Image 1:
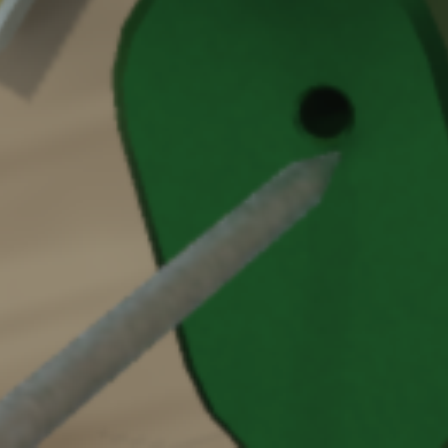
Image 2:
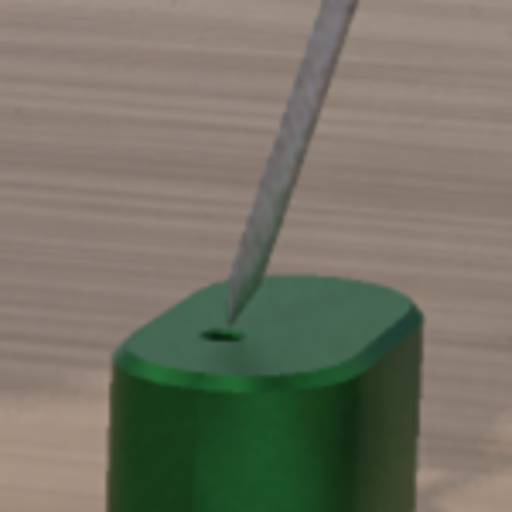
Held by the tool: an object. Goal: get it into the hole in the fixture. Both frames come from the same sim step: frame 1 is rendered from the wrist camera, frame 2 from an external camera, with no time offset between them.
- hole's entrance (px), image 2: (222, 335)
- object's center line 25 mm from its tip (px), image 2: (336, 12)
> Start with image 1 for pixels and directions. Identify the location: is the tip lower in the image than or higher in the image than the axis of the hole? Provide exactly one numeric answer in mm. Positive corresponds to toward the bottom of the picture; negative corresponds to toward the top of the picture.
2
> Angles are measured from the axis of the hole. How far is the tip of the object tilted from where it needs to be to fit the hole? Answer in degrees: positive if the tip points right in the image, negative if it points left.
+17°
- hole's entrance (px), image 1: (323, 115)
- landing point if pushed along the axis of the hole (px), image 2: (229, 327)
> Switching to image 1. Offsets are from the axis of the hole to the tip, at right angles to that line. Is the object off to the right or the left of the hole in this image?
The right
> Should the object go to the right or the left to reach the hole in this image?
The left
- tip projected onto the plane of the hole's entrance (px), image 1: (339, 153)
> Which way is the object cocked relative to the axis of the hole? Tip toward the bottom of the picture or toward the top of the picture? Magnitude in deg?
up, 3°
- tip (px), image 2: (229, 325)
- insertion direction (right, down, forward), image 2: [-0.05, 1.00, 0.08]
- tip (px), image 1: (338, 154)
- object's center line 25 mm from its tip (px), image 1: (43, 401)
